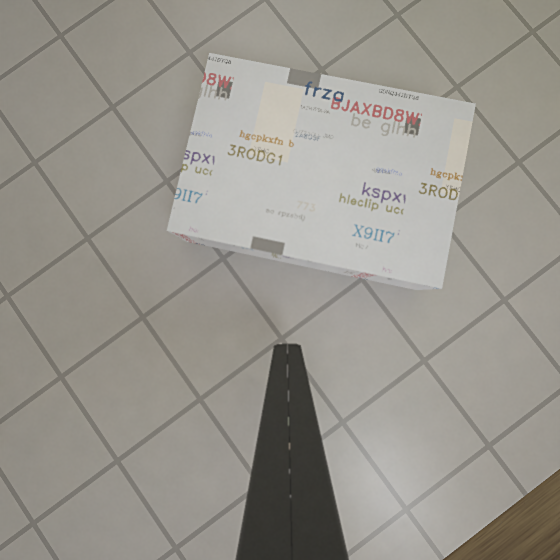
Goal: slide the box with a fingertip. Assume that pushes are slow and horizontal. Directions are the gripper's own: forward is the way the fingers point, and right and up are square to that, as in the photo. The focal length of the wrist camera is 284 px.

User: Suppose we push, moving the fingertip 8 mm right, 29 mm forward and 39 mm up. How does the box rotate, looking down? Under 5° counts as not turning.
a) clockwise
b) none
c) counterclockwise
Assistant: b

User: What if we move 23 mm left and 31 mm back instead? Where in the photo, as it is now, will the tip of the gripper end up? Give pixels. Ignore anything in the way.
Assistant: [211, 432]

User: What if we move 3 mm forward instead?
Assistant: [287, 344]

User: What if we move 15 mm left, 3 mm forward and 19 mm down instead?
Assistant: [253, 377]

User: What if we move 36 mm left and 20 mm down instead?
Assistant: [203, 384]
